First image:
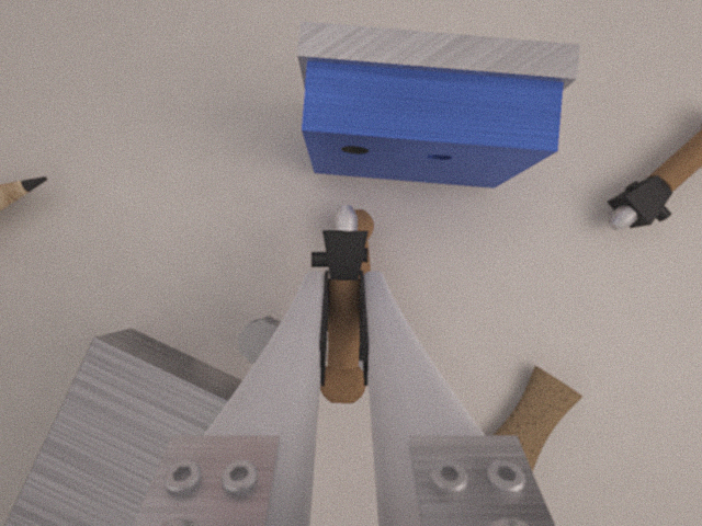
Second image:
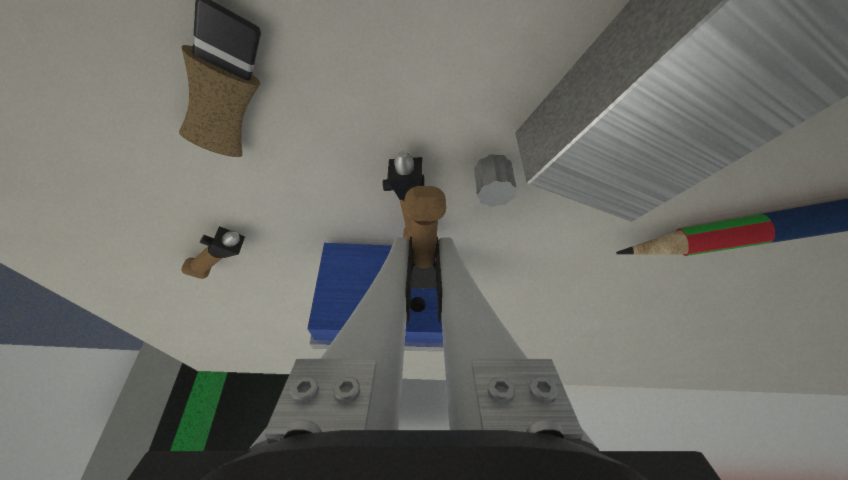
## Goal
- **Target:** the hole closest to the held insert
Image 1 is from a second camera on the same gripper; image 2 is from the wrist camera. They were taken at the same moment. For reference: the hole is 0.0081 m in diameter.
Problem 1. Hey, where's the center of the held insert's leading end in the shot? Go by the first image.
(345, 205)
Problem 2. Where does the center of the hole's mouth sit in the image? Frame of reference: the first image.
(354, 150)
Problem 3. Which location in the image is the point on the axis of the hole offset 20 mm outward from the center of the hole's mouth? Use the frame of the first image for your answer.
(349, 219)
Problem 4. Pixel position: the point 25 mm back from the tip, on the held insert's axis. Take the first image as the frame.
(344, 290)
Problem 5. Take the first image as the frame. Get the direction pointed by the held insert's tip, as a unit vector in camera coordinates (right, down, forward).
[0.02, -0.99, -0.10]
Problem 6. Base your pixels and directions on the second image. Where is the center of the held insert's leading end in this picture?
(423, 285)
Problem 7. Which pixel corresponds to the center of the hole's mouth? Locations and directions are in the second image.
(417, 304)
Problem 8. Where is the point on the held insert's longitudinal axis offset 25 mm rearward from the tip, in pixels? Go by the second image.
(423, 253)
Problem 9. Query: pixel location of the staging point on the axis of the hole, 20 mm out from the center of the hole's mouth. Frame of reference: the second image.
(420, 287)
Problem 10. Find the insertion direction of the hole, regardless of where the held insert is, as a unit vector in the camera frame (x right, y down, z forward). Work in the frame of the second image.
[-0.08, 0.54, 0.84]
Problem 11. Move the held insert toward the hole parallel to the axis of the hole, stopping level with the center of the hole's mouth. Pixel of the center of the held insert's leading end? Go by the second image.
(420, 298)
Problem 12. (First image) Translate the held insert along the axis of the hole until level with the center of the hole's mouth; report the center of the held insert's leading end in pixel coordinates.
(350, 152)
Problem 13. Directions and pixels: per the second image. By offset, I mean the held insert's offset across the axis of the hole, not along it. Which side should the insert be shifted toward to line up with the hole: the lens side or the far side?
the lens side
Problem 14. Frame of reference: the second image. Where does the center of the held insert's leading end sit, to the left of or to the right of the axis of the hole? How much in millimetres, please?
0.8 mm right
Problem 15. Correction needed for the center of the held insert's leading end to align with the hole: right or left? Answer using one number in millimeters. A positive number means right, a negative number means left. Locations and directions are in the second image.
-0.8
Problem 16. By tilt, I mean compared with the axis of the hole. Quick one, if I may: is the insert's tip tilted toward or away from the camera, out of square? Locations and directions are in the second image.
Toward
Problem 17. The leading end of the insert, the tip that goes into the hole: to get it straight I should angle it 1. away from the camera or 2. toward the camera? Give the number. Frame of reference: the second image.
1
